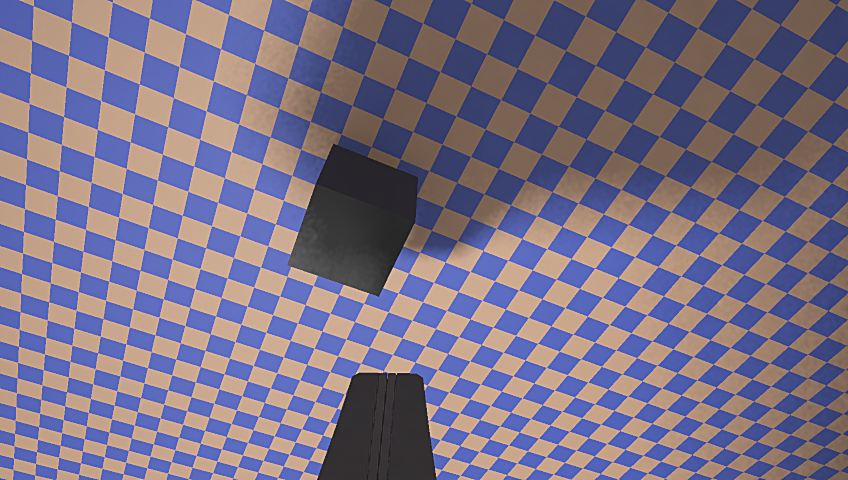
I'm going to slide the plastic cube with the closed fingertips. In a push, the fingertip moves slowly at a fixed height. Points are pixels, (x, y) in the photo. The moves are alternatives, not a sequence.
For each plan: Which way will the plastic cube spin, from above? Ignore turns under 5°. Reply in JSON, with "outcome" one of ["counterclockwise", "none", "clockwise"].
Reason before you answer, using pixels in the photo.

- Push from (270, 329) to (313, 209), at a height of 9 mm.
Center of mass: (355, 219)
Looking along the push, its line passes 12 mm left of the center of mass.
Pushing on the left turns it clockwise.
Answer: {"outcome": "clockwise"}

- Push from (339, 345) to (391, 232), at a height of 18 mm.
Center of mass: (355, 219)
Looking along the push, its line passes 10 mm right of the center of mass.
Pushing on the right turns it counterclockwise.
Answer: {"outcome": "counterclockwise"}

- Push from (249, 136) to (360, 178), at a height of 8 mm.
Center of mass: (355, 219)
Looking along the push, its line passes 9 mm left of the center of mass.
Pushing on the left turns it clockwise.
Answer: {"outcome": "clockwise"}
